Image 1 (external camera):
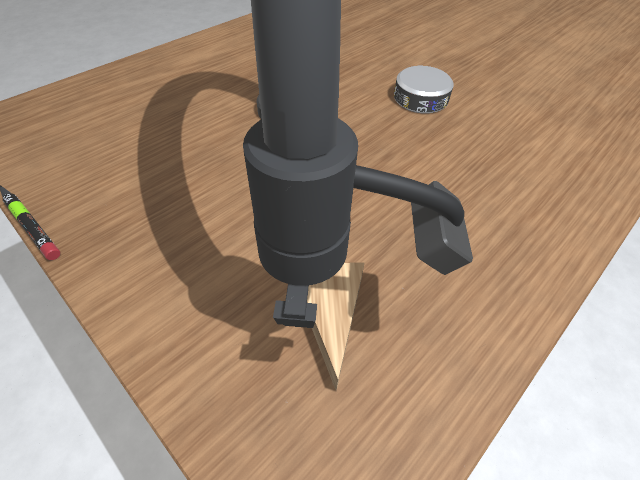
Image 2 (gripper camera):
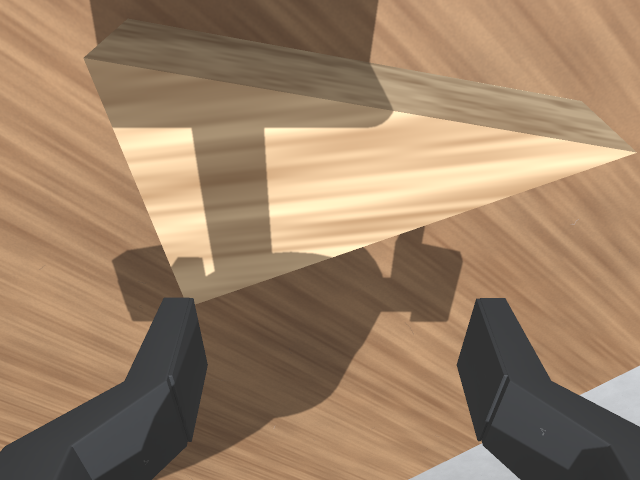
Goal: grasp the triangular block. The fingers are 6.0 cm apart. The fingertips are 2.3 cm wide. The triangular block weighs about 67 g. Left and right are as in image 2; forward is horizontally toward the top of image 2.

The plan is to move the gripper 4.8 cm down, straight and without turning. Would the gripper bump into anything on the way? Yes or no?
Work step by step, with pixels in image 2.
Path of the gripper's tip: (333, 333) to (329, 211)
Height above the table: 5.1 cm to 0.3 cm
After 2.3 cm, a finger hits the triangular block at (221, 294).
Answer: Yes

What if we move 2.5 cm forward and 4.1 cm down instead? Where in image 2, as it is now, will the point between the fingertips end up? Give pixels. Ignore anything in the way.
(330, 147)

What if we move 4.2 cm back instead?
(331, 432)

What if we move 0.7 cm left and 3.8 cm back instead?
(307, 425)
